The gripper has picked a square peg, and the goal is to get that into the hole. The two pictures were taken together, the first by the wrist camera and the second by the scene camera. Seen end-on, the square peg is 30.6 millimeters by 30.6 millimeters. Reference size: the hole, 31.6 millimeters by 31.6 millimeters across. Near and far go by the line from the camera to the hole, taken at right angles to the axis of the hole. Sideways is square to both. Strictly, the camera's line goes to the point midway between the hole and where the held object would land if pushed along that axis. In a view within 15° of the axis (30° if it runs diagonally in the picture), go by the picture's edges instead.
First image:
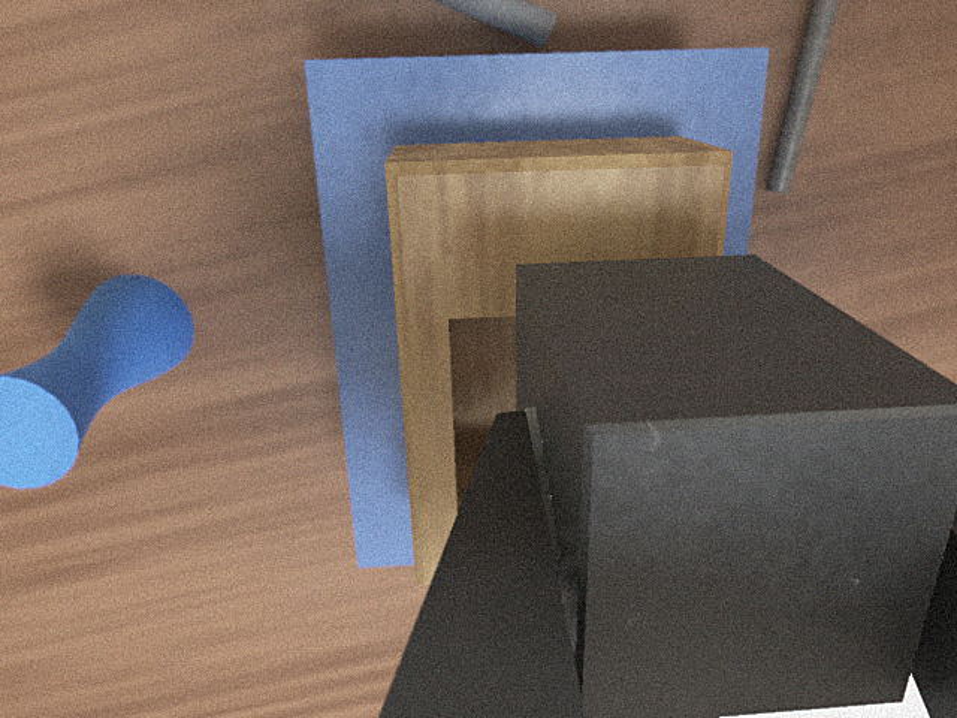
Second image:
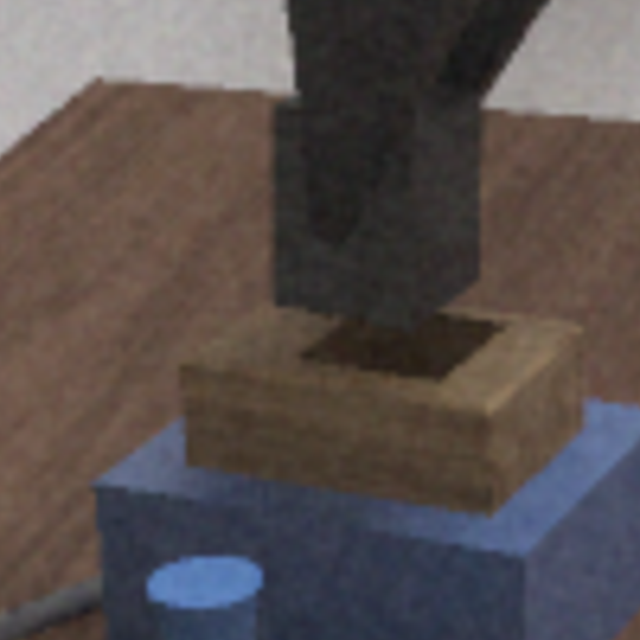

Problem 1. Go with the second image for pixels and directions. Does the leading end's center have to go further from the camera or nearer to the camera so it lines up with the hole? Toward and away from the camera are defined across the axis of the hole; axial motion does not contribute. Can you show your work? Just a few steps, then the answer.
The second image: leading end at (377, 294), hole at (403, 341)
The first image: leading end at (628, 368), hole at (561, 416)
Let g be the gap along the axis, d the offset away from the second image's camera, and s the offset to the right in the second image
s ≈ -4.7 mm
In the second image it looks 10.0 mm out along the axis: 0.92 g + 0.4 d = 10.0
In the first image it looks 10.7 mm across the axis (right is positive): 0.98 d + 0.18 s = 10.7
Solving: g = 5.7 mm, d = 11.8 mm
So: Nearer

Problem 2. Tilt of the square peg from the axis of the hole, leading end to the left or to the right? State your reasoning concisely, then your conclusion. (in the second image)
Leading end at (377, 294)
20 mm back along its center line: (378, 204)
If it were straight, that would be at (374, 204)
The difference has a component of 4.0 px to the right
At about 5.08 px/mm, that's 4.0 / 5.08 = 0.8 mm
Its back end leans asin(0.8 / 20) = 2° that way, so its leading end points to the left
So: Left
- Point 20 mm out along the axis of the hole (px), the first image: (585, 489)
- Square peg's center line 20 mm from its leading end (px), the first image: (674, 441)
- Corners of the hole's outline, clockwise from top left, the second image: (293, 359), (368, 302), (508, 324), (439, 382)
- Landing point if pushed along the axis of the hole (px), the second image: (378, 319)
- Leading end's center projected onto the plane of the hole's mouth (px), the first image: (619, 352)
